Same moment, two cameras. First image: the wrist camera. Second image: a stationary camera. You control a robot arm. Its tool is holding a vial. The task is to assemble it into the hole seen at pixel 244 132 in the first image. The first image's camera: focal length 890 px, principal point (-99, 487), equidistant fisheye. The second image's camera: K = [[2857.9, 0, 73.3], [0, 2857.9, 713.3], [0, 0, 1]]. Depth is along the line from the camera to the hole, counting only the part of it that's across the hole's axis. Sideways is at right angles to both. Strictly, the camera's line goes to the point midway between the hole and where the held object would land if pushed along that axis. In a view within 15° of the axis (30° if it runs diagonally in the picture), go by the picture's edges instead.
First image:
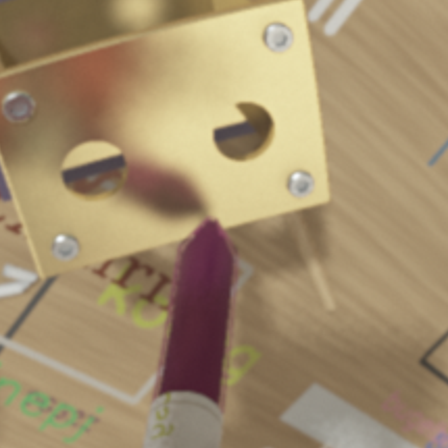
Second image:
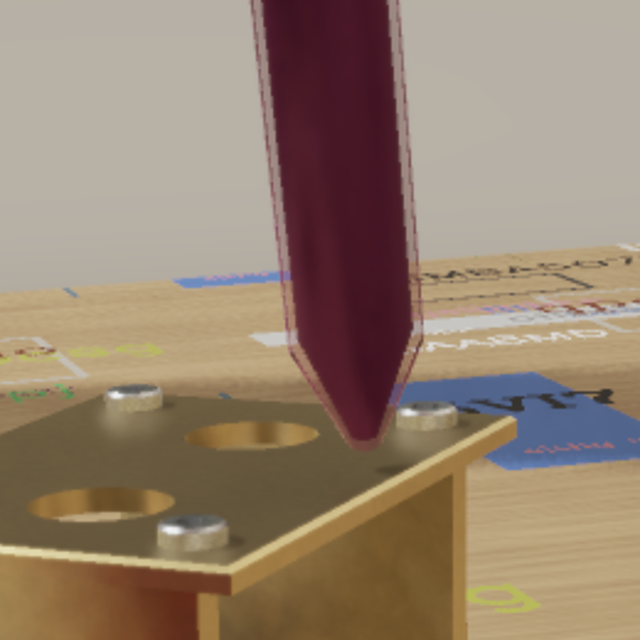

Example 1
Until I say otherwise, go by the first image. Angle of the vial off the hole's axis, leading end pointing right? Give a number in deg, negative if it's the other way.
21.7
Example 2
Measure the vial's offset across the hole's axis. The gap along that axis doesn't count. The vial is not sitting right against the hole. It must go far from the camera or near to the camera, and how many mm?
Near to the camera, by 9.7 mm.
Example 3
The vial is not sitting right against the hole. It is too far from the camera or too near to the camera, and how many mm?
Too far from the camera, by 9.7 mm.
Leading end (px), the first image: (211, 221)
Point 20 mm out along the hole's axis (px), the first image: (288, 189)
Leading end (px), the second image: (365, 442)
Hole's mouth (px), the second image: (251, 435)
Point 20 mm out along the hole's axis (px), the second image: (244, 179)
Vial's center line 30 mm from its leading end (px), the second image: (331, 71)
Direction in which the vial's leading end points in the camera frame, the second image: [0.14, 0.78, 0.61]
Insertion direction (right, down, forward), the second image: [0.04, 0.95, 0.29]
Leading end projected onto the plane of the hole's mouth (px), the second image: (365, 468)
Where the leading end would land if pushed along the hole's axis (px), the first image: (208, 215)
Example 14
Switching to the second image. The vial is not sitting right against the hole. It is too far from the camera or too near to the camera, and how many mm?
Too near to the camera, by 13.4 mm.
